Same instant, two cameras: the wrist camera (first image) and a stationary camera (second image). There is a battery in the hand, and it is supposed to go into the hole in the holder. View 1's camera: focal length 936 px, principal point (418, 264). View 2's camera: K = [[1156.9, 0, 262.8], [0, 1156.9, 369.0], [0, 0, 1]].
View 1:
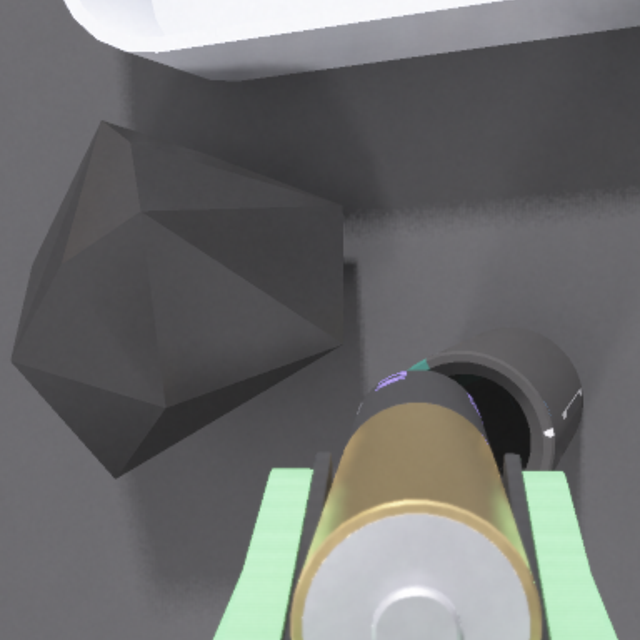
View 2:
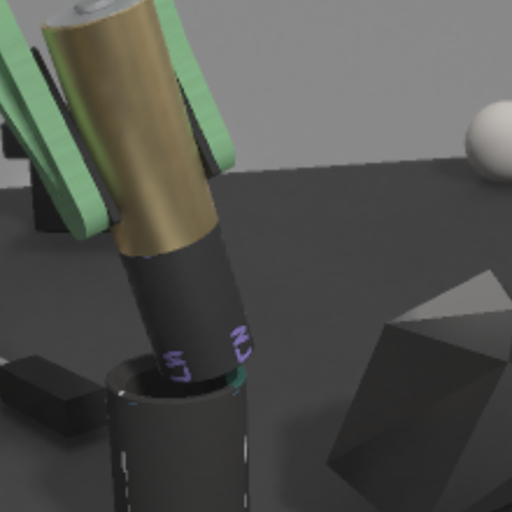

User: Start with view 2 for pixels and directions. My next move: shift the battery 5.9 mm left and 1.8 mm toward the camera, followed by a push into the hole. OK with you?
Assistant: Not yet. Swing the battery's tail end 14° right and 7° away from the camera, pivoting on its tip. Then make that move, and slide it straight in.
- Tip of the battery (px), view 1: (418, 433)
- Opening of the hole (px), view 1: (463, 441)
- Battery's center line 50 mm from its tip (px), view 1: (417, 555)
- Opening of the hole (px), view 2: (176, 374)
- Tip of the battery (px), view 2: (207, 357)
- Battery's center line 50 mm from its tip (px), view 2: (124, 99)
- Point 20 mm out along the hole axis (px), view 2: (170, 269)
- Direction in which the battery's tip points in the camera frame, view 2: [0.25, 0.84, 0.48]
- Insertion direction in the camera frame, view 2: [0.02, 0.93, 0.37]
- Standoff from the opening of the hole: 2.4 mm
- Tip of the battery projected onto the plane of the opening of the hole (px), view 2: (207, 369)
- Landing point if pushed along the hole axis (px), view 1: (422, 430)
